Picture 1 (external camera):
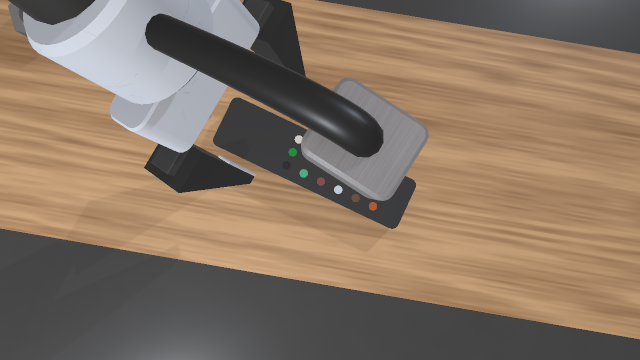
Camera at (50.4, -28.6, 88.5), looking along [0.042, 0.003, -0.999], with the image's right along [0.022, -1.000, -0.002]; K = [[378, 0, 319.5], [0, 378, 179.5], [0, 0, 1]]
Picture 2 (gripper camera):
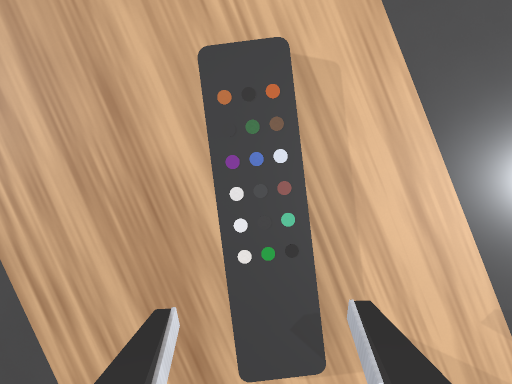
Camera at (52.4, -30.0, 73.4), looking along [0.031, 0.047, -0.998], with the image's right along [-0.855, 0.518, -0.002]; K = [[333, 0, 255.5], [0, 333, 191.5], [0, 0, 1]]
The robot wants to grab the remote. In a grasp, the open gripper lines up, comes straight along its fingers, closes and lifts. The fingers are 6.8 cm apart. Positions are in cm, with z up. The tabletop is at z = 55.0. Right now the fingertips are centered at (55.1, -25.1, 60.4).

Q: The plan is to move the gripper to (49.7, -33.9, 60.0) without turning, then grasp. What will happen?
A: The fingers miss it, and close on air.

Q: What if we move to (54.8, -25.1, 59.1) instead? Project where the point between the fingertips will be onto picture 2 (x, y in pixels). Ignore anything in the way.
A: (266, 297)

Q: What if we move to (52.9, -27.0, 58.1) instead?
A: (280, 233)

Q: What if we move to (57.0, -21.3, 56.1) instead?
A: (267, 357)

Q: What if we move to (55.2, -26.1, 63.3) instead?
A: (244, 325)
